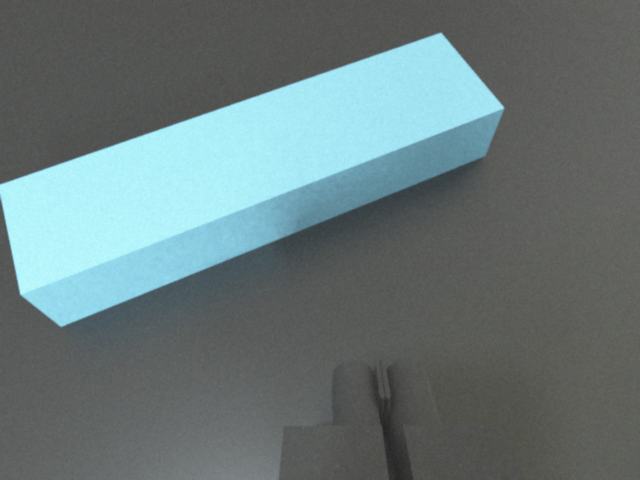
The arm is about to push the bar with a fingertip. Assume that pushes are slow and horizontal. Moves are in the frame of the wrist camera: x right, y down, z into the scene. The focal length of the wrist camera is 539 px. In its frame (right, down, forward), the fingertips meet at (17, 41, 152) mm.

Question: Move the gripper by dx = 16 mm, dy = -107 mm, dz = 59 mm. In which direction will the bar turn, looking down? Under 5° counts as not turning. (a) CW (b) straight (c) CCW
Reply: c
